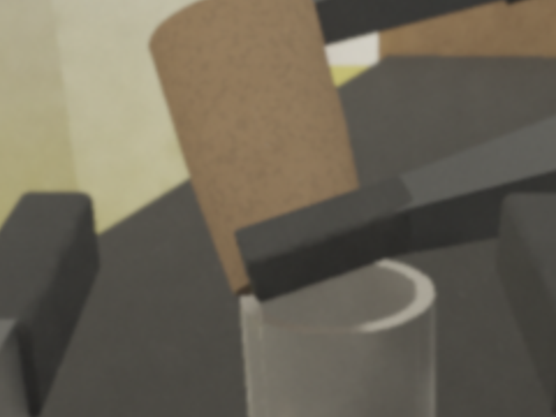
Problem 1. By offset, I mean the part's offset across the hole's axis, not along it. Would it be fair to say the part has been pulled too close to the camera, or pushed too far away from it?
pulled

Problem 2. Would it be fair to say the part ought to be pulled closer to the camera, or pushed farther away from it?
pushed

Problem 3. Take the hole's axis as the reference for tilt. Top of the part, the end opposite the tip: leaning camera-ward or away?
Away

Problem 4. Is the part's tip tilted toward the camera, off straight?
Yes.

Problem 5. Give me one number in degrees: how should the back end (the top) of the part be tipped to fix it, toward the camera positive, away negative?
+30.4°

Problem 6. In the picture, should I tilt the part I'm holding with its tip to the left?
Yes

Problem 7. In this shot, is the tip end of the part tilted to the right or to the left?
It's tilted to the right.

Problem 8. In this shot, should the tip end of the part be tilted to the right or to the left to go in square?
It should be tilted to the left.

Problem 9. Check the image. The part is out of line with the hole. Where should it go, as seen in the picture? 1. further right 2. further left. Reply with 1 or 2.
1
